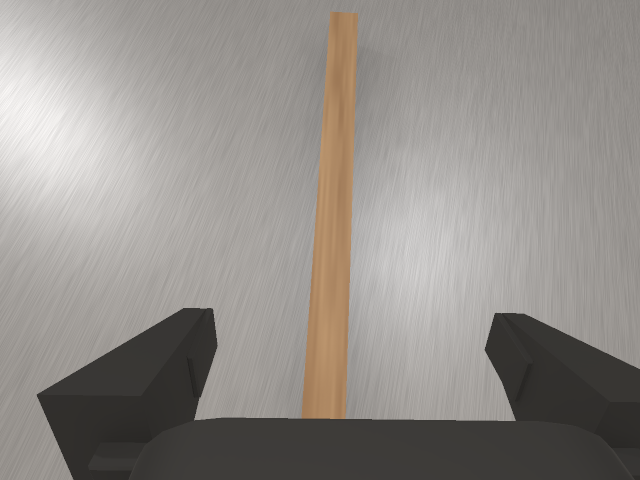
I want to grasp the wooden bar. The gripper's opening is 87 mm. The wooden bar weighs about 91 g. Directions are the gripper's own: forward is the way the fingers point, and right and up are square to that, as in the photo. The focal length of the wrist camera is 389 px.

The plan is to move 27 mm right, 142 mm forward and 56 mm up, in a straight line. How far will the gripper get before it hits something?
All the way

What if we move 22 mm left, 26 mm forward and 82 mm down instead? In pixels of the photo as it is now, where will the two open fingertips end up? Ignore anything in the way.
(199, 427) and (383, 429)

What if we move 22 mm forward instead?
(229, 288) and (466, 292)

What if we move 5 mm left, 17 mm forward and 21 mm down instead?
(218, 340) and (447, 343)
